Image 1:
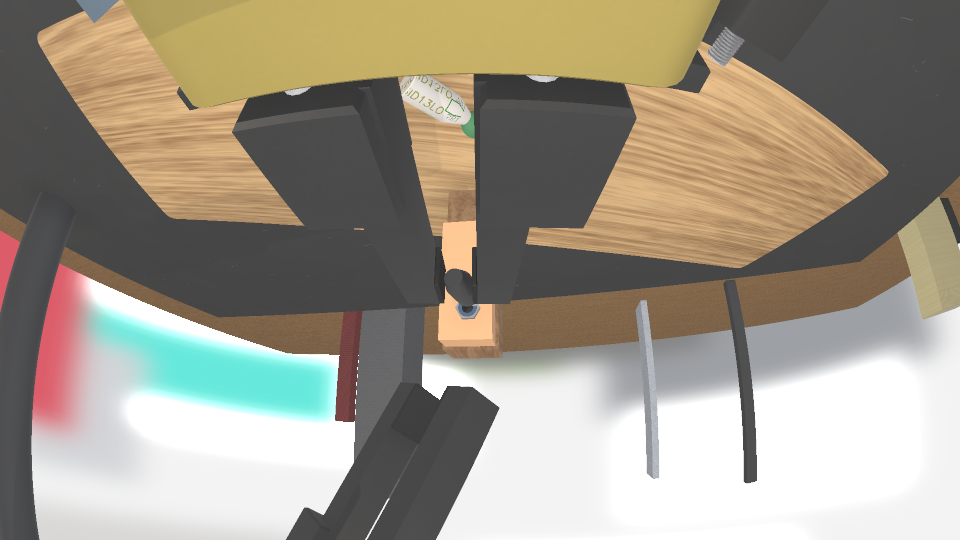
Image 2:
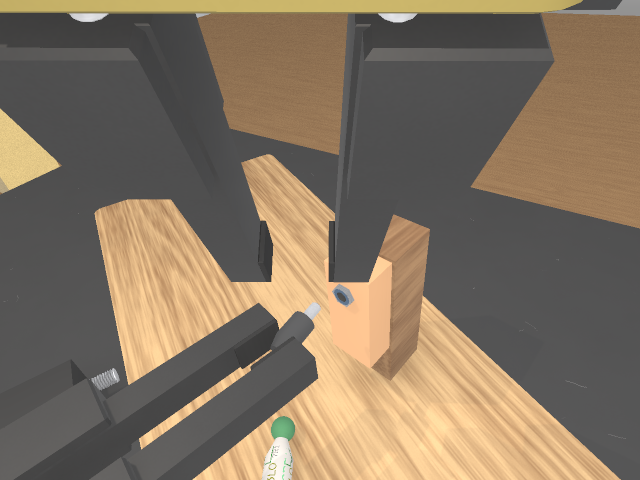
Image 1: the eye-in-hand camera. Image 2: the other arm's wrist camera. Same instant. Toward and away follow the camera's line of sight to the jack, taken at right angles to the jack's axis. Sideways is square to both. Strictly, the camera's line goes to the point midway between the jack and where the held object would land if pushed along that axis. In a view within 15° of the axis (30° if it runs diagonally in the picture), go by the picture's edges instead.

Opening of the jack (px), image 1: (467, 307)
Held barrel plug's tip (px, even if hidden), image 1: (475, 300)
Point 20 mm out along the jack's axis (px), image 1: (460, 295)
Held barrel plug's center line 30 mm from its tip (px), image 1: (454, 278)
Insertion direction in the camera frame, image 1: [0.13, 0.38, 0.92]
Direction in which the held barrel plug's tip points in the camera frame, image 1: [0.27, 0.37, 0.89]
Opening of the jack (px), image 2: (341, 297)
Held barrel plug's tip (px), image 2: (317, 305)
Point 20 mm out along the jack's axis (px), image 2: (314, 321)
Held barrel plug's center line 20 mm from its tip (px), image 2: (292, 334)
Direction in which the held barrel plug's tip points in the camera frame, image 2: [0.56, -0.57, 0.60]
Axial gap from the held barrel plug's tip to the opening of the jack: 12 mm
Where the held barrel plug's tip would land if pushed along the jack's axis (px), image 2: (333, 291)
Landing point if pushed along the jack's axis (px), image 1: (478, 308)
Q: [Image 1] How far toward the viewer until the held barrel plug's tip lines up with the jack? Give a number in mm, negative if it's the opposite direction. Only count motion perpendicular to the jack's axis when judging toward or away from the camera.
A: -3
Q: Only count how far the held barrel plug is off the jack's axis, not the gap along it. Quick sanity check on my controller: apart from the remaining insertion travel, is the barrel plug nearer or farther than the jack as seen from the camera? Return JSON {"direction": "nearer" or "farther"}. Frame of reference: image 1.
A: {"direction": "nearer"}
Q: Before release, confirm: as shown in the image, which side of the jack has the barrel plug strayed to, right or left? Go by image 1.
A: Right
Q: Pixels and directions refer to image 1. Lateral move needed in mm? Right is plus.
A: -5 mm
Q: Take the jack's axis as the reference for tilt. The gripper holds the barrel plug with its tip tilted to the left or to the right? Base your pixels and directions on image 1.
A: The tip is tilted to the right.
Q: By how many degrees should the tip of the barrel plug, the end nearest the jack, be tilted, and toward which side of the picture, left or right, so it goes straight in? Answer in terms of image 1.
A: 7.1° to the left
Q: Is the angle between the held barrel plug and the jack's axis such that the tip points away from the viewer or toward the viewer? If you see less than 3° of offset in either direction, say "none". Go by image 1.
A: Toward
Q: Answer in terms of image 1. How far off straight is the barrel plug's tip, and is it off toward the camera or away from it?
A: 4.0°, toward the camera
